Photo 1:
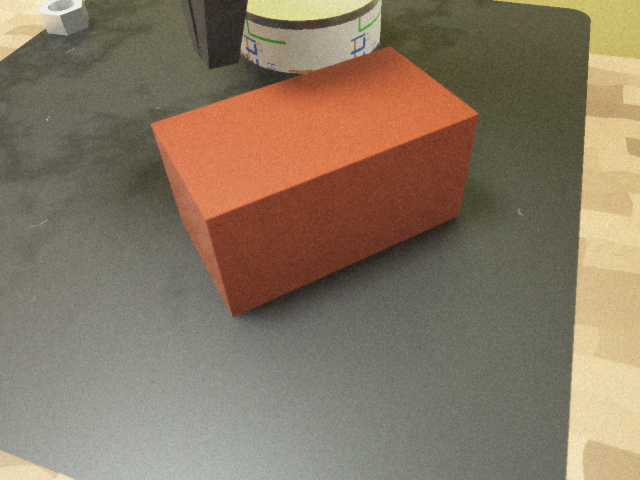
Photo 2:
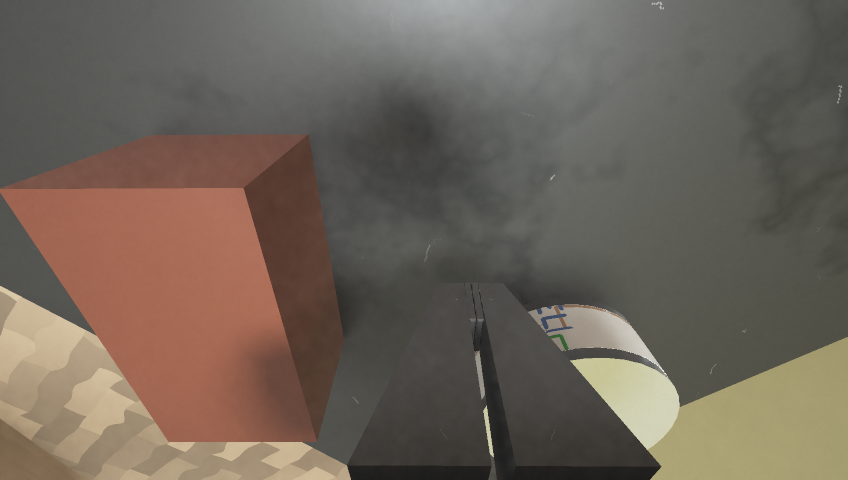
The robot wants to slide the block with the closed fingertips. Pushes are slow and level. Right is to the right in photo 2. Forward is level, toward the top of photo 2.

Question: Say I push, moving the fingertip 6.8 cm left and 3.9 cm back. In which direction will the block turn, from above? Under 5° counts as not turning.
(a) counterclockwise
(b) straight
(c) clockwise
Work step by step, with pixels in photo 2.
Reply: The push goes from [469, 297] to [285, 375].
In photo 2, it goes mostly left.
The center of mass is at [236, 293]. Projected to the push's height, it's at [220, 314].
The push's line passes below the center of mass.
Pushing left, below the center of mass, turns it clockwise.
Answer: c

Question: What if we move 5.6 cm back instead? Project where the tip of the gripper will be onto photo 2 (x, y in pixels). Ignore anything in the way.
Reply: [460, 403]

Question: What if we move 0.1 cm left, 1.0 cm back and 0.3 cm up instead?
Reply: [464, 325]
